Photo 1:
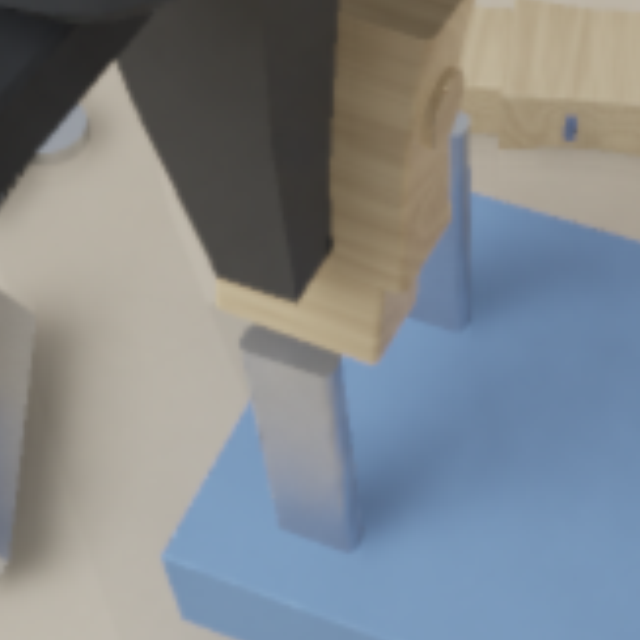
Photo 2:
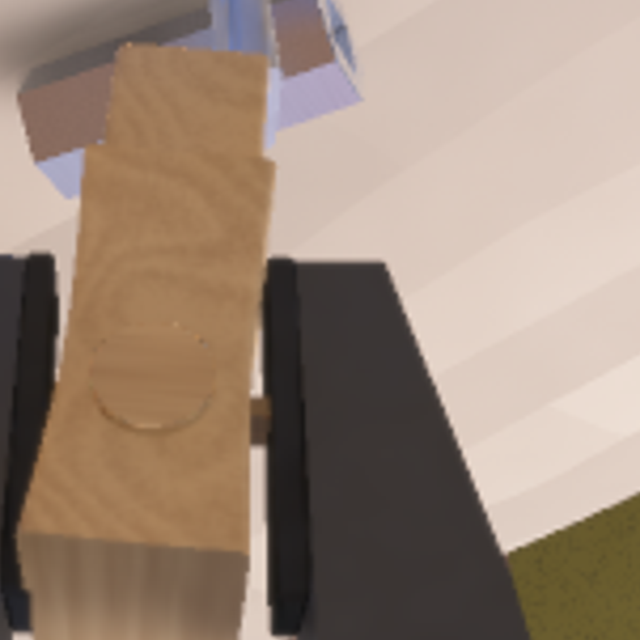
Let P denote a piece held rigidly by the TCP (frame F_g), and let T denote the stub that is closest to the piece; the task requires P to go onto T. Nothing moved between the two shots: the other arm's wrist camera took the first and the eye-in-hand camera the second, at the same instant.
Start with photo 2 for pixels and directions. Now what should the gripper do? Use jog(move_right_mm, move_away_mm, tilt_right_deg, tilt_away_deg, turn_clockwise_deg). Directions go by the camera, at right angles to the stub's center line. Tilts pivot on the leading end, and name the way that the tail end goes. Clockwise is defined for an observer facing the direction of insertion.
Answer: jog(5.8, 1.7, 9, 4, 0)
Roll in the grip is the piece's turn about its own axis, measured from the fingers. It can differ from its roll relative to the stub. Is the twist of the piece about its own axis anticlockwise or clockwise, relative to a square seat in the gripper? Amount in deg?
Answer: 0°
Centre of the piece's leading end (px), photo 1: [317, 304]
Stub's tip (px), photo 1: [290, 349]
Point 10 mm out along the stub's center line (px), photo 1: [281, 298]
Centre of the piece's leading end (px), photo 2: [191, 127]
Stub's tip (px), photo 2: [254, 111]
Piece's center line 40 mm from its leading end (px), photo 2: [143, 534]
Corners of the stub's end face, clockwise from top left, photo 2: [232, 68], [283, 65], [274, 151], [226, 153]
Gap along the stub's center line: 2.2 mm
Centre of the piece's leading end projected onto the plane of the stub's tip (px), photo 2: [189, 107]
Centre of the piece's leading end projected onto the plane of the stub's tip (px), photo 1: [318, 315]
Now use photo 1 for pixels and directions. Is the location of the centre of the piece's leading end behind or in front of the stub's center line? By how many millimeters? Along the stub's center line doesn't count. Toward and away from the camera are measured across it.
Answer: Behind, 4.5 mm
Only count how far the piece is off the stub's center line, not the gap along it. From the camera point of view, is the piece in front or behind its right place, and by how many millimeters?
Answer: Behind, 4.5 mm
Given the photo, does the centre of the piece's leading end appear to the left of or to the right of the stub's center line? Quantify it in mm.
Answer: Right, 4.0 mm
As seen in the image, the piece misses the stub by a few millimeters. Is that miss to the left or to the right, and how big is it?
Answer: To the right, 4.0 mm
